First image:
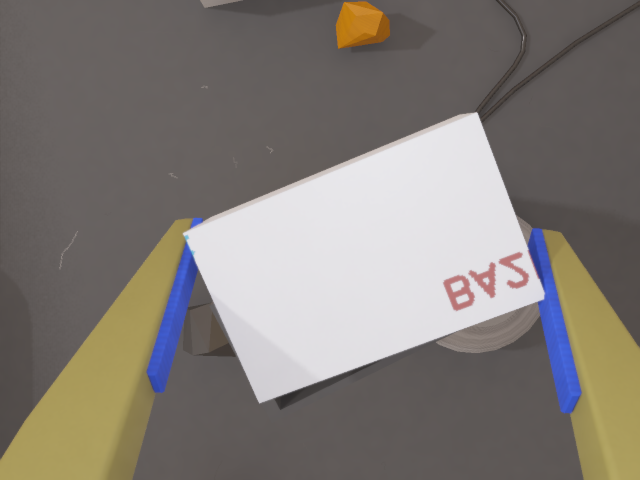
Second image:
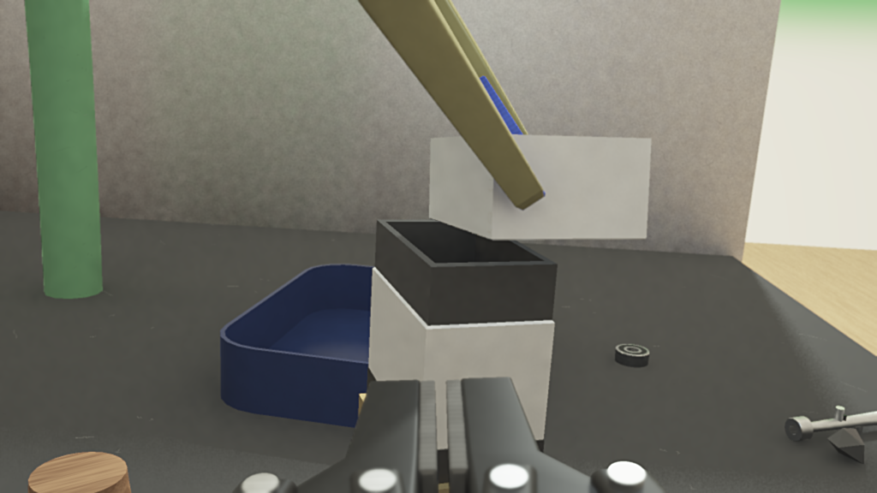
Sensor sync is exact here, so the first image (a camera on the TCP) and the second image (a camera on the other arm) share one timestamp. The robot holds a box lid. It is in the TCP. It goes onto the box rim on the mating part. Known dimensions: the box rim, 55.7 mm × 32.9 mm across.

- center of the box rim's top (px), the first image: (343, 314)
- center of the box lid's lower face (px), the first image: (363, 243)
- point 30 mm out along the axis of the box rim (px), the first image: (354, 349)
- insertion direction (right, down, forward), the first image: [-0.03, -0.12, 0.99]
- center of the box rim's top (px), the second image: (458, 239)
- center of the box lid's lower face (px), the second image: (525, 227)
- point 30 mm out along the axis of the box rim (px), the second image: (466, 129)
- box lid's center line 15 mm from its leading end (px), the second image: (526, 170)
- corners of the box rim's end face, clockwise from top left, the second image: (376, 219), (479, 219), (557, 264), (431, 266)
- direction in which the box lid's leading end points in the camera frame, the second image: [-0.02, 0.99, 0.11]
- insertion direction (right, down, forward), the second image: [-0.06, 0.97, 0.23]
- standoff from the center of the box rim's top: 5.8 mm
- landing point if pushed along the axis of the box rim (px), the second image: (523, 248)
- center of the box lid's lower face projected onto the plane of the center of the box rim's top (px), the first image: (360, 240)
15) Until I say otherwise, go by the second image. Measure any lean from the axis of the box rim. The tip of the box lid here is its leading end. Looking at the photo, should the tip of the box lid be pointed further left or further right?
It should be pointed further left.
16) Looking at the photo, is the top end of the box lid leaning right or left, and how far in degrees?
Left, 3°
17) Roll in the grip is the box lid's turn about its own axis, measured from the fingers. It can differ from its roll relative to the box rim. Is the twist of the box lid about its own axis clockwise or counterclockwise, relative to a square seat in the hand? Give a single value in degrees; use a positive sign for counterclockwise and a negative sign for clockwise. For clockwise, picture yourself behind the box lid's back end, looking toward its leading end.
24
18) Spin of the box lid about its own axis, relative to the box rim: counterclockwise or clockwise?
clockwise
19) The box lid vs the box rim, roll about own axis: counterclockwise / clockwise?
clockwise
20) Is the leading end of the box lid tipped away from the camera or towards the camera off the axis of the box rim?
towards
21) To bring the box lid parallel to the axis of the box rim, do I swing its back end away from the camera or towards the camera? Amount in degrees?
towards, 6°
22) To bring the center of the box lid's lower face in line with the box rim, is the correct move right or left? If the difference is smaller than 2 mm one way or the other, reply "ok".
left
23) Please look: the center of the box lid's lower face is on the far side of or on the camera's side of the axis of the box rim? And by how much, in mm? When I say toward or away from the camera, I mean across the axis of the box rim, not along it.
camera's side, 5.4 mm
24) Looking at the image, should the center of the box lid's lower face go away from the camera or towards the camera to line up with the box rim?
away
